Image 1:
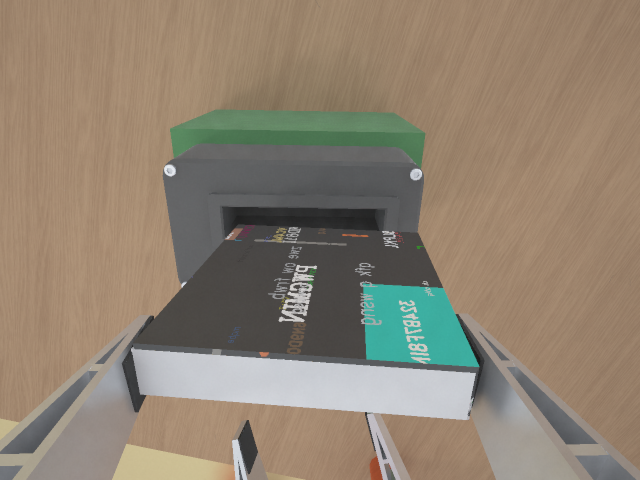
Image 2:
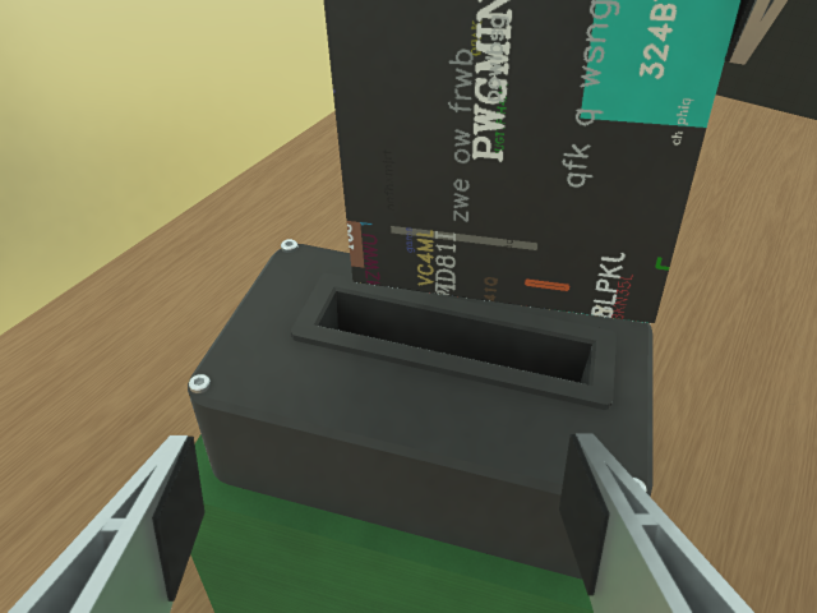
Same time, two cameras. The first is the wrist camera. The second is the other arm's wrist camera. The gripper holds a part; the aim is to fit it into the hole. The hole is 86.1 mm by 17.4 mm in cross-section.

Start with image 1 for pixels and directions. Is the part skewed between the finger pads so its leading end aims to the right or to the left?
Right
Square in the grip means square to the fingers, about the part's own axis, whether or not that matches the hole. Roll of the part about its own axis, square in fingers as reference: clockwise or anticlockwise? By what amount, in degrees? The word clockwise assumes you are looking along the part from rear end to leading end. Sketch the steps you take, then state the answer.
Across its leading end, its midline runs from (240, 239) to (414, 248)
Square in the fingers, that would run from (240, 240) to (415, 247)
So it's rolled about 0°
So: 0°
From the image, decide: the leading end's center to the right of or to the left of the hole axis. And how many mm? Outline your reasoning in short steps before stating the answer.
Leading end at (326, 243), hole at (303, 224)
Gap along the axis ≈ 23.2 mm
Pushed straight in, it lands at (325, 225)
Its miss has a component of 22.3 px to the right
Scale that way ≈ 1.87 px/mm
Offset = 22.3 / 1.87 = 11.9 mm
So: Right, 11.9 mm
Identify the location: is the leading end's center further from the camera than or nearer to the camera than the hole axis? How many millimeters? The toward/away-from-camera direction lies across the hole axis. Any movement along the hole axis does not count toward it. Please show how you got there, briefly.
Image 1: leading end at (326, 243), hole at (303, 224)
Image 2: leading end at (500, 287), hole at (454, 332)
Let g be the gap along the axis, d the offset away from image 1's camera, and s the offset to the right in image 1
s ≈ 11.9 mm
In image 1 it looks 8.2 mm out along the axis: 0.37 g + 0.92 d - 0.07 s = 8.2
In image 2 it looks 14.7 mm out along the axis: 0.7 g - 0.7 d - 0.11 s = 14.7
Solving: g = 23.3 mm, d = 0.4 mm
So: Further, 0.4 mm
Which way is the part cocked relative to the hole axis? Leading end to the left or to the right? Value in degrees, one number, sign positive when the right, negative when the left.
+5
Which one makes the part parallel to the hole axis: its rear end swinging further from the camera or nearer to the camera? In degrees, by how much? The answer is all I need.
Further, 3°
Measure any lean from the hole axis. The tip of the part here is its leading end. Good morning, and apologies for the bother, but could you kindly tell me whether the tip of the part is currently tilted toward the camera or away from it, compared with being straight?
Away
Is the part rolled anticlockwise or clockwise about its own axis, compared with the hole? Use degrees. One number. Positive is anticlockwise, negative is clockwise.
0
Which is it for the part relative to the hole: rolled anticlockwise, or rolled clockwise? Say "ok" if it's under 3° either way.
ok
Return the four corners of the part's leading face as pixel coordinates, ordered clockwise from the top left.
(239, 225), (416, 233), (413, 261), (241, 253)
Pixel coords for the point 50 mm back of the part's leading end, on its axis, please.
(317, 293)
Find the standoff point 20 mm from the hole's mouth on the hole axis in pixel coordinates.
(301, 239)
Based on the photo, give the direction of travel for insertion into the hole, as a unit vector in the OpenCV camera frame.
[0.00, -0.41, 0.91]
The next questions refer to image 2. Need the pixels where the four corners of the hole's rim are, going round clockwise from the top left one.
(335, 288), (593, 342), (589, 382), (317, 323)
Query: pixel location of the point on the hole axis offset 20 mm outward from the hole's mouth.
(460, 285)
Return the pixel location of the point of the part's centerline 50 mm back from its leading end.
(512, 123)
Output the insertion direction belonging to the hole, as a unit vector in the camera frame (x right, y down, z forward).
[-0.03, 0.73, 0.69]
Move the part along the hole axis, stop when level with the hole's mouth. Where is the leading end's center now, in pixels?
(491, 342)
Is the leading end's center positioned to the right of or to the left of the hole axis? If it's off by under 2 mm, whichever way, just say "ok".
Right
